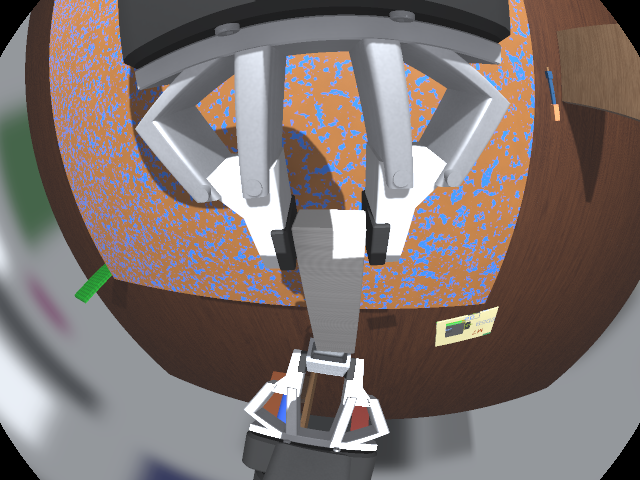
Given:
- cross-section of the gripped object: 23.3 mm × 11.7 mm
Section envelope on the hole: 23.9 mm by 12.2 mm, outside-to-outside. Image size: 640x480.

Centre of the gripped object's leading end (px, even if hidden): x=336, y=344
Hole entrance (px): x=329, y=352
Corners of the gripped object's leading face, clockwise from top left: x=320, y=335, x=354, y=337, x=353, y=352, x=317, y=349
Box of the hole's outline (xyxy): [310, 341, 348, 363]
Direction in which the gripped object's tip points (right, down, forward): [0.08, 0.77, 0.63]
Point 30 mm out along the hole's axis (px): x=332, y=338
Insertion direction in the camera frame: [-0.02, 0.68, 0.73]
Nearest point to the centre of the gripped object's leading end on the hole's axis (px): x=330, y=348
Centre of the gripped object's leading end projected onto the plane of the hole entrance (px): x=334, y=348
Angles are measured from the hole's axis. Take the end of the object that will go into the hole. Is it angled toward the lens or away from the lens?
Toward the lens
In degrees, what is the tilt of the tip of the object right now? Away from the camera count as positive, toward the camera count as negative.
-5.9°
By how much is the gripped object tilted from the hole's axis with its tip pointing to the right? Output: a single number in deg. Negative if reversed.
7.1
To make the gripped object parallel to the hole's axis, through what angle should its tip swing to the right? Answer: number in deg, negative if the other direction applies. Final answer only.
-7.1
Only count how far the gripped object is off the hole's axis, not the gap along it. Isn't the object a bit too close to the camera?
No
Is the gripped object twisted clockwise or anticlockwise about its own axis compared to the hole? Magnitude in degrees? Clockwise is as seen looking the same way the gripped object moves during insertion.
Anticlockwise, 1.6°
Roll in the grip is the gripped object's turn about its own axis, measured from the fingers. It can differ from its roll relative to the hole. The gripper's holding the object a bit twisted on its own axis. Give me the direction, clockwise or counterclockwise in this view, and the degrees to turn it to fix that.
Counterclockwise, 8.3°
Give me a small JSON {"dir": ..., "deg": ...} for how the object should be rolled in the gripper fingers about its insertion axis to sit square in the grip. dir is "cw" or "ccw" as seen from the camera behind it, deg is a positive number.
{"dir": "ccw", "deg": 8.3}
